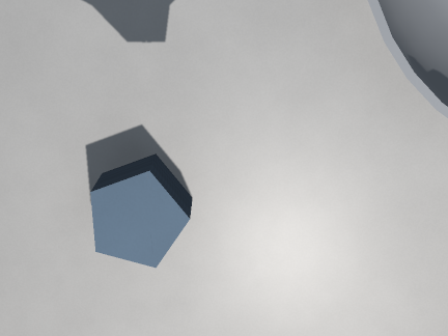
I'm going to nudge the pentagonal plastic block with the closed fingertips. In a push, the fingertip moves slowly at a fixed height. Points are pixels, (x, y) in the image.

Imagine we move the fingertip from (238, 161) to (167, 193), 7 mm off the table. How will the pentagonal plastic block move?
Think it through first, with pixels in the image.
In the image, it goes mostly left.
The center of mass is at (140, 209). Projected to the push's height, it's at (141, 204).
The push's line passes through the center of mass.
Pushing left, through the center of mass, slides it with almost no turn.
Answer: It slides along with almost no turn.
